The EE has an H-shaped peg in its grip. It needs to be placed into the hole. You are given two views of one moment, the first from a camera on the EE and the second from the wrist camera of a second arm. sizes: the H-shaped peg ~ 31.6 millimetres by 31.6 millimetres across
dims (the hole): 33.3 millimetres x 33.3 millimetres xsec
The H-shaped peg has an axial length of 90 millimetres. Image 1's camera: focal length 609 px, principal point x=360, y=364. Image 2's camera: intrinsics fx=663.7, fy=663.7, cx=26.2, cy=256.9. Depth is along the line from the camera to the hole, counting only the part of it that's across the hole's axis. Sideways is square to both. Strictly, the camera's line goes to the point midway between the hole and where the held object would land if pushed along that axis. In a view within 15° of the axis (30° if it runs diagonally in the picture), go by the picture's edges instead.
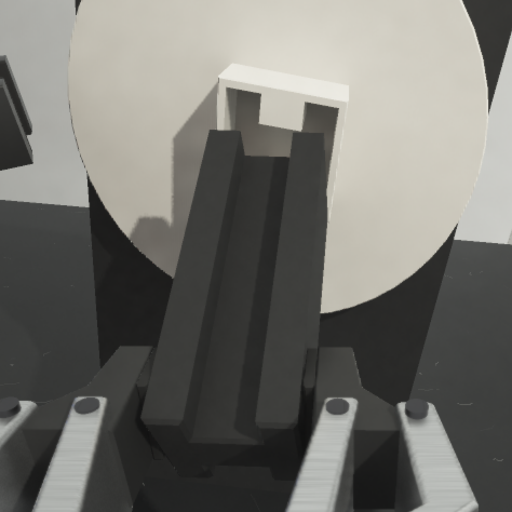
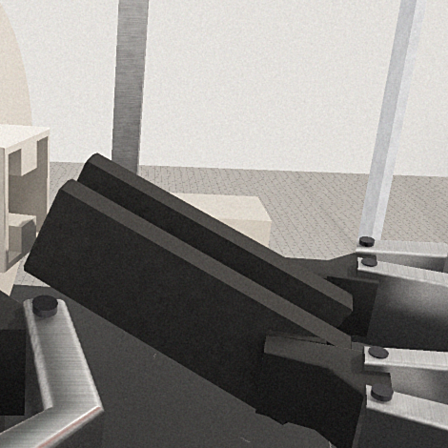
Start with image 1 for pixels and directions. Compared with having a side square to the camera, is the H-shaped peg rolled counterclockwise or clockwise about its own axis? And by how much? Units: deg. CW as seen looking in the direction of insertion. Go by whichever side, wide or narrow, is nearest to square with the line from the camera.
Counterclockwise, 13°
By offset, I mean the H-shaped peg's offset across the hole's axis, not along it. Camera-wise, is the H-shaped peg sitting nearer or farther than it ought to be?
farther
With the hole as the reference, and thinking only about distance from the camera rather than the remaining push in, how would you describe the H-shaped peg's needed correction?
Closer to the camera
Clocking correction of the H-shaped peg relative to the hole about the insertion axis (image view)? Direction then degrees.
CW 9 deg
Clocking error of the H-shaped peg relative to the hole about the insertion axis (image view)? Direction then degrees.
CCW 9 deg
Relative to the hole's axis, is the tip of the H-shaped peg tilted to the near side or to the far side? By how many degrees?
Near side, 24°
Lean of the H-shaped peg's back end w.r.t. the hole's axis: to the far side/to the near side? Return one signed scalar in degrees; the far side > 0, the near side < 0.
24
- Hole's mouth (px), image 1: x=277, y=154
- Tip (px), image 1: x=273, y=173
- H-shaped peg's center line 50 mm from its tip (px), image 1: x=253, y=309
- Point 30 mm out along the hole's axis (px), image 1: x=266, y=185
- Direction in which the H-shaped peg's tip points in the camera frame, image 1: [0.03, -0.86, 0.52]
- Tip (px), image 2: x=58, y=209
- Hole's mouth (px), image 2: x=29, y=196
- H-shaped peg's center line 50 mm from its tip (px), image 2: x=200, y=291
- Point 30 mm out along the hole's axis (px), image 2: x=121, y=206
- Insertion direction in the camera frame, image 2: [-0.93, -0.13, 0.35]
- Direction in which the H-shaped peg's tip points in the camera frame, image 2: [-0.85, -0.51, 0.14]
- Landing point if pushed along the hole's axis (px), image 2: x=29, y=206
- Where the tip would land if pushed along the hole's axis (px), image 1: x=276, y=164
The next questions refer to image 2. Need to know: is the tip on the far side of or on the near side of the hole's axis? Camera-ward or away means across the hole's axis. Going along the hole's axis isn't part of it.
Far side
